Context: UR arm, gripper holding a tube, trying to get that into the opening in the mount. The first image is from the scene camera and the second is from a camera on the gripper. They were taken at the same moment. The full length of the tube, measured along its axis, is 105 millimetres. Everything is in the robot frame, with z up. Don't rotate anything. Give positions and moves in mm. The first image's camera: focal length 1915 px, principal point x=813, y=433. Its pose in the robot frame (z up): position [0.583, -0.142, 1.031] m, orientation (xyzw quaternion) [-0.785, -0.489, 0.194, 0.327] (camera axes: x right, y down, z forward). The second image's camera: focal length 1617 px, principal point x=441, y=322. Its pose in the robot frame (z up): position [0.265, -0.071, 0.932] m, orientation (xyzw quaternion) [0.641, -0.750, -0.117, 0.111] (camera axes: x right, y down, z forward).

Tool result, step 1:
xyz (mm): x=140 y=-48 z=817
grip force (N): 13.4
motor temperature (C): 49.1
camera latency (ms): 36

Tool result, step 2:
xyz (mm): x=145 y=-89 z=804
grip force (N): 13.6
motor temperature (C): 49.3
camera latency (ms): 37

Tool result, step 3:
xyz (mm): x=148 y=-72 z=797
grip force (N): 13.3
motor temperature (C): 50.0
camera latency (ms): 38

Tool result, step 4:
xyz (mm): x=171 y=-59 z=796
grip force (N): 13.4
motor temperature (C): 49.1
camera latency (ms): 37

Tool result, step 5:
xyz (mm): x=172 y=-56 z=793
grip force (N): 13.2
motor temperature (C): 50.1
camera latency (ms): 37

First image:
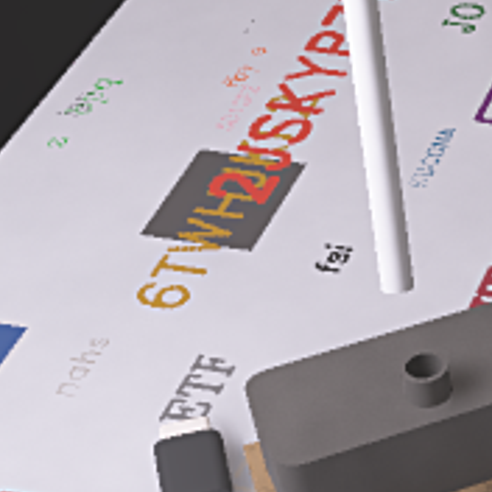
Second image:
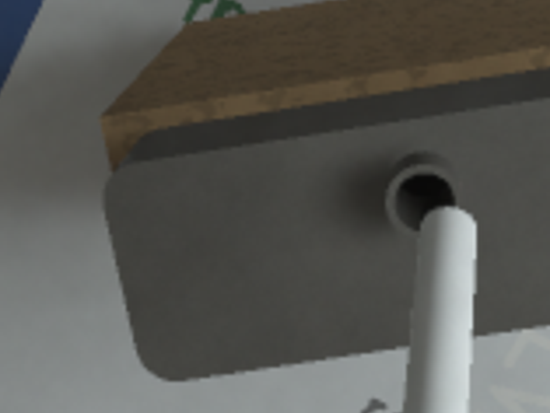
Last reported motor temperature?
50.1 C
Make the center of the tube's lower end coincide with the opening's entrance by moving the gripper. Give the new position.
x=169 y=-52 z=761
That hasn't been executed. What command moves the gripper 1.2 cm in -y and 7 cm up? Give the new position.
x=172 y=-68 z=863
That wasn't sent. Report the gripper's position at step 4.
x=171 y=-59 z=796
